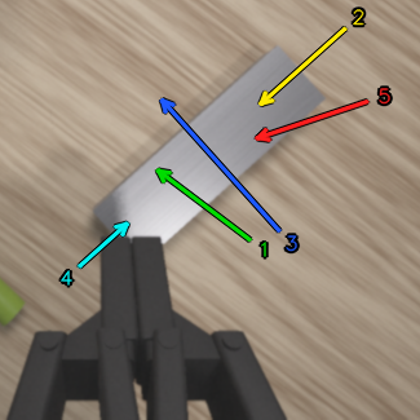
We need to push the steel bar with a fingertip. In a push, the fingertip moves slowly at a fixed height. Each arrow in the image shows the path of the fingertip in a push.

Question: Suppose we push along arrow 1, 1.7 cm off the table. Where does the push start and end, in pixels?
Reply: From (249, 239) to (158, 170)

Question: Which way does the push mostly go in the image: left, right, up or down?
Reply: left

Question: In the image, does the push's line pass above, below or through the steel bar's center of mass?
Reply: Below it

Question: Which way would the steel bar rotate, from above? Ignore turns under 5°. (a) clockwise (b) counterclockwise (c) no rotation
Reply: a
